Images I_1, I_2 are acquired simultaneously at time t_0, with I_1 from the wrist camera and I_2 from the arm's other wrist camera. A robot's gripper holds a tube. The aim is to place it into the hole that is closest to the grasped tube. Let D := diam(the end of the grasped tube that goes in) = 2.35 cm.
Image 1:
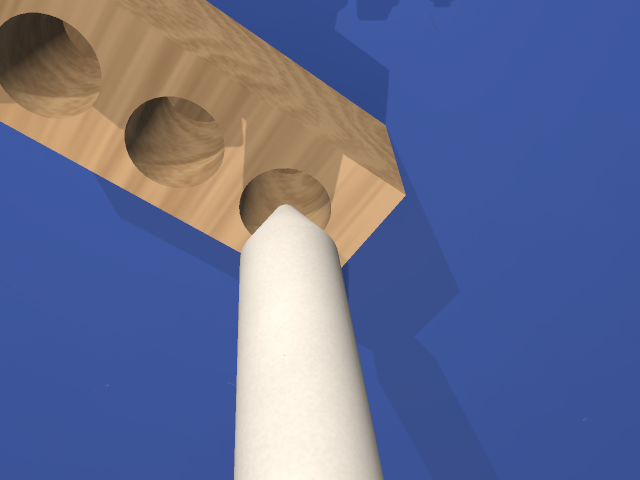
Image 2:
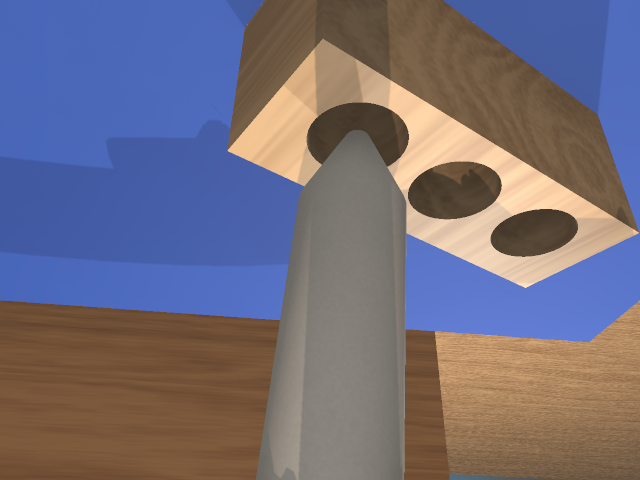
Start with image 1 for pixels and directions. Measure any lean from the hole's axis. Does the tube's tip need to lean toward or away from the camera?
It needs to lean away from the camera.

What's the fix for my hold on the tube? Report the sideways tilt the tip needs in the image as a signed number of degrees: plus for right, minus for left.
5°

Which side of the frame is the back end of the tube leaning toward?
Right

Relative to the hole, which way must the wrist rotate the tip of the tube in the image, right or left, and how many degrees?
Right, 5 degrees

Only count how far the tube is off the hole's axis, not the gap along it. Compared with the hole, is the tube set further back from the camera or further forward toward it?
Further back

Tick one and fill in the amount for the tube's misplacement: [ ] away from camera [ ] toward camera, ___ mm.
Away from camera, 1.0 mm
